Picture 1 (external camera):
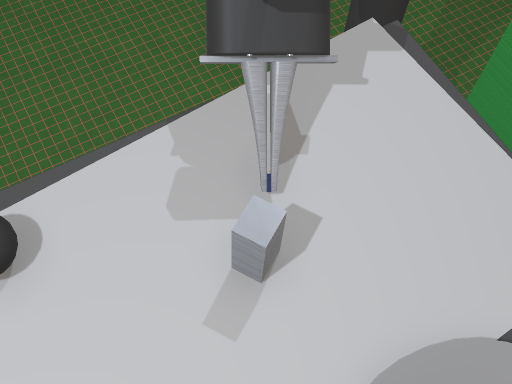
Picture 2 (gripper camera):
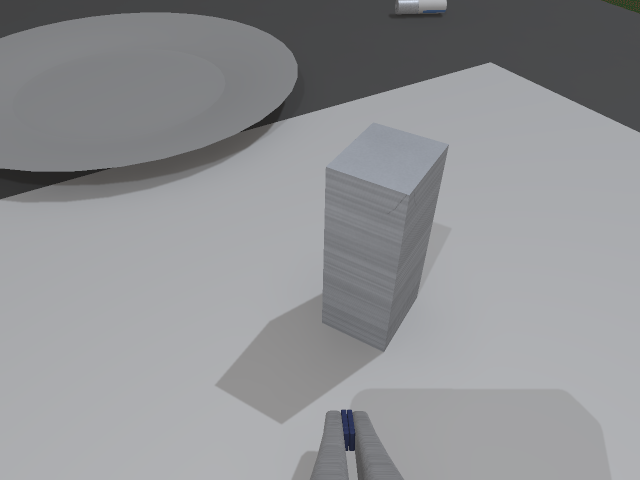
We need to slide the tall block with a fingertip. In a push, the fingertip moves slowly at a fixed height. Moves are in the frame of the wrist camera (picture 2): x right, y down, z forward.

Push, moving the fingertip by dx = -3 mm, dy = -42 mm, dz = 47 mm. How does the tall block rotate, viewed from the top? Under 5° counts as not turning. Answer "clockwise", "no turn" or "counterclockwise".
clockwise
